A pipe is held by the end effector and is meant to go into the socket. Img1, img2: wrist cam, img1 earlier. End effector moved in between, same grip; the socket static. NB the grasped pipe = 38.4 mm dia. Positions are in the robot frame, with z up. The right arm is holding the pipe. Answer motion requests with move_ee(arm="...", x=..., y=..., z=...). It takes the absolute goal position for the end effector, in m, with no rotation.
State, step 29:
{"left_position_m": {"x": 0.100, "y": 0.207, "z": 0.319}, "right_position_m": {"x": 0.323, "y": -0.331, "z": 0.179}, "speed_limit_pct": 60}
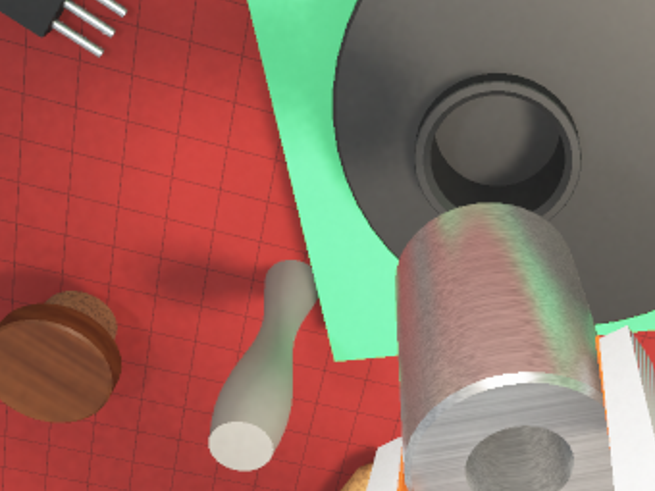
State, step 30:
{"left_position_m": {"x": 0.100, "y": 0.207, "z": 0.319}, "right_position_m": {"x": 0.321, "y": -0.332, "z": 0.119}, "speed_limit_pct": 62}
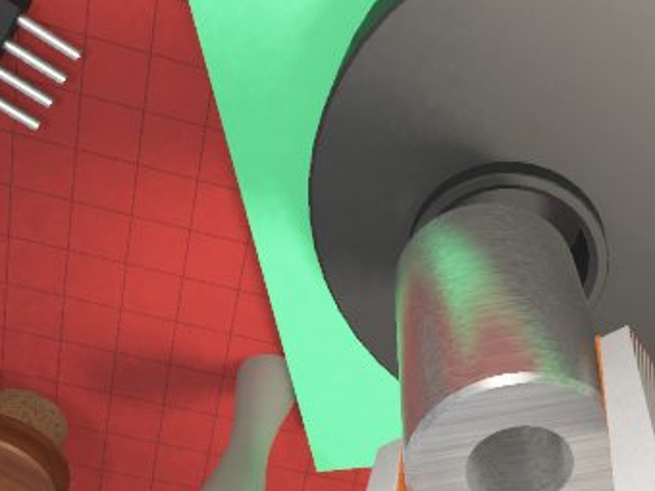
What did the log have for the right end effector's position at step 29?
{"x": 0.323, "y": -0.331, "z": 0.179}
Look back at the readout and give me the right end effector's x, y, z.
{"x": 0.321, "y": -0.332, "z": 0.119}
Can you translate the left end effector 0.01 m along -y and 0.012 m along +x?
move_ee(arm="left", x=0.112, y=0.197, z=0.319)
